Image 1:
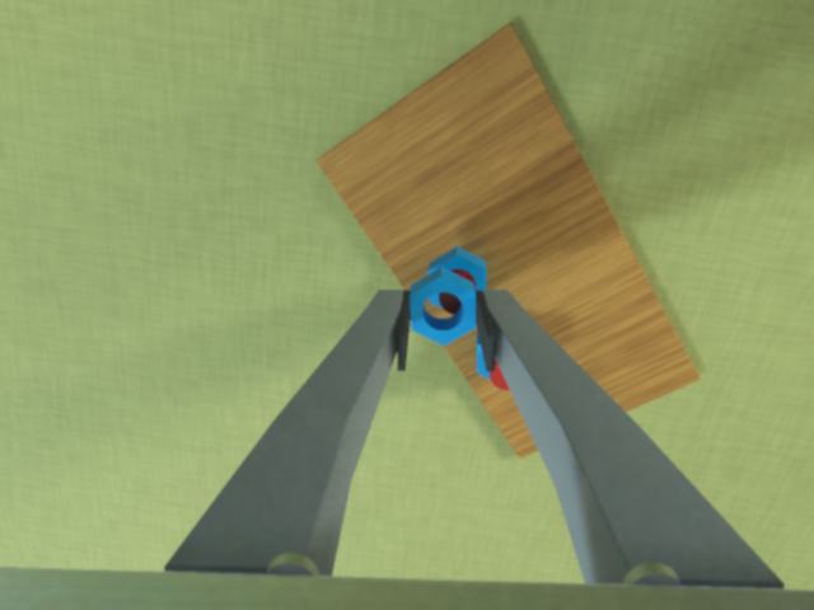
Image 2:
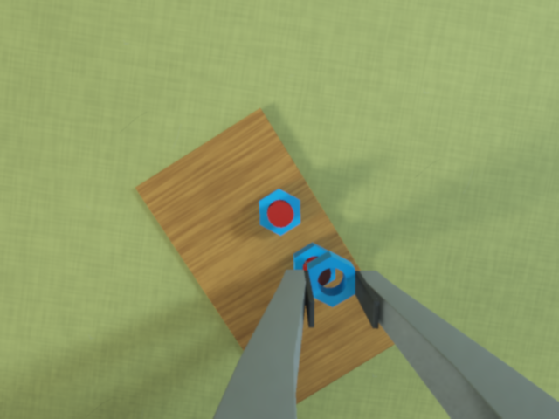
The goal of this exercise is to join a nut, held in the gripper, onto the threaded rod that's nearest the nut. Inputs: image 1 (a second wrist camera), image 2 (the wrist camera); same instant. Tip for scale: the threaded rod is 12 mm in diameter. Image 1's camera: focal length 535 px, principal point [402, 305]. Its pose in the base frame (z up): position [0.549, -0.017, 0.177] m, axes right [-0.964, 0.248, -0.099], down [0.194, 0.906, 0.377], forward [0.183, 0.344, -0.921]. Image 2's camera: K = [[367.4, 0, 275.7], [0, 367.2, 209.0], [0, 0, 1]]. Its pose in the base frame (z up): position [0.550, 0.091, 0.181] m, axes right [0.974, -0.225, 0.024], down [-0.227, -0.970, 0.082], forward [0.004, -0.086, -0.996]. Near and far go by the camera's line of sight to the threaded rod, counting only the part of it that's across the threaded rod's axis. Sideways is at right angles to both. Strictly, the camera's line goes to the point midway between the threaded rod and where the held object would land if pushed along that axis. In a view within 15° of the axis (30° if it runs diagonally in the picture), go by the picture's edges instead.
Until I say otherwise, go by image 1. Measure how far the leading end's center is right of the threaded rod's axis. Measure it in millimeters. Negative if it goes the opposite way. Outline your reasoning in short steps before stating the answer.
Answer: Leading end at [442, 300], threaded rod at [457, 298]
Gap along the axis ≈ 0.9 mm
Pushed straight on, it lands at [442, 299]
Its miss has a component of 14.9 px left
Scale that way ≈ 3.19 px/mm
Offset = 14.9 / 3.19 = 4.7 mm
Answer: -4.7

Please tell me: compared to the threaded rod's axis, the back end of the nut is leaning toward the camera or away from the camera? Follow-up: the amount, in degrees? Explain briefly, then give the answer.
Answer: Leading end at [442, 300]
10 mm back along its center line: [443, 311]
If it were straight, that would be at [441, 312]
The difference has a component of 1.5 px toward the camera
At about 3.1 px/mm, that's 1.5 / 3.1 = 0.5 mm
Its back end leans asin(0.5 / 10) = 3° that way, so its leading end points away from the camera
Answer: 3 degrees toward

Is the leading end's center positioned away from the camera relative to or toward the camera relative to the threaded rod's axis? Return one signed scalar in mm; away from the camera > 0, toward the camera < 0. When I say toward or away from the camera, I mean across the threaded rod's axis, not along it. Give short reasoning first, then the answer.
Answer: Image 1: leading end at [442, 300], threaded rod at [457, 298]
Image 2: leading end at [329, 274], threaded rod at [318, 274]
Let g be the gap along the axis, d the offset away from image 1's camera, and s the offset to the right in image 1
s ≈ -4.7 mm
In image 1 it looks 0.5 mm out along the axis: 0.37 g + 0.93 d + 0.04 s = 0.5
In image 2 it looks 2.2 mm out along the axis: 0.29 g - 0.83 d - 0.48 s = 2.2
Solving: g = 0.9 mm, d = 0.4 mm
Answer: 0.4
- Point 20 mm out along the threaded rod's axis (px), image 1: [457, 325]
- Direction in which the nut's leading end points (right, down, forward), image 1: [0.05, -0.33, 0.94]
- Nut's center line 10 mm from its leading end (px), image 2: [332, 281]
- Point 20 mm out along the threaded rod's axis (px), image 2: [325, 287]
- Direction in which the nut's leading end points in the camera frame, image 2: [0.03, -0.13, 0.99]
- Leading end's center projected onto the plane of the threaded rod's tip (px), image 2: [328, 274]
